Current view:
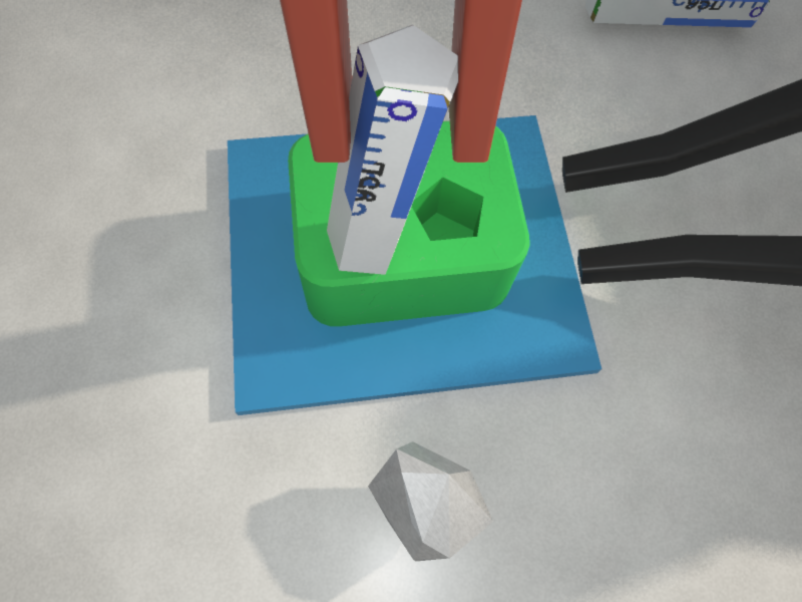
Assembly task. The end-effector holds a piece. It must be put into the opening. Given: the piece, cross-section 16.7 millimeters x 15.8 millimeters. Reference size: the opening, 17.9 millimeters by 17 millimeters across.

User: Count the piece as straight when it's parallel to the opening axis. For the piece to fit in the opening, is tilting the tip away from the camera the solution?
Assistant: Yes
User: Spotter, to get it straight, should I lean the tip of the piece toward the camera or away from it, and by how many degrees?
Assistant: Away from the camera, 3°
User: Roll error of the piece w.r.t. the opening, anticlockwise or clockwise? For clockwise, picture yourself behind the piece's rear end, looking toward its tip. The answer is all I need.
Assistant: Clockwise
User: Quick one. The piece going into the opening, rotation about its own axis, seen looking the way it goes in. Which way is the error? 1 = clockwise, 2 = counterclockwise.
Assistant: 1
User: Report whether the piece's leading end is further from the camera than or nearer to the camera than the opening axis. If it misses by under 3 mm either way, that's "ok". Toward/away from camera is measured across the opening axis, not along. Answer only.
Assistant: Nearer
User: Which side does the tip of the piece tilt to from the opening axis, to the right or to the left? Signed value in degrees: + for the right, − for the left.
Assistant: -9
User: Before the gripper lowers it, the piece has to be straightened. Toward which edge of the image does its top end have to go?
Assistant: Left
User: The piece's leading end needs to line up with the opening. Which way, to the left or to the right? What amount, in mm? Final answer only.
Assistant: Right, 19.1 mm
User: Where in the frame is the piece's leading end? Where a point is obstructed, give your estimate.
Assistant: (362,247)
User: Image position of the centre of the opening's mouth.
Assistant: (448,210)
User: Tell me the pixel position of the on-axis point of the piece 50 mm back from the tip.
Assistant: (406,90)
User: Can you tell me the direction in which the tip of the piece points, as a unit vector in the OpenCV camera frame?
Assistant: [-0.19, 0.41, 0.89]
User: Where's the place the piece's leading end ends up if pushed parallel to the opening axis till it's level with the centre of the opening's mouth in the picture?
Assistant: (362,249)
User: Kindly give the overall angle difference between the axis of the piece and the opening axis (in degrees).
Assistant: 9 degrees
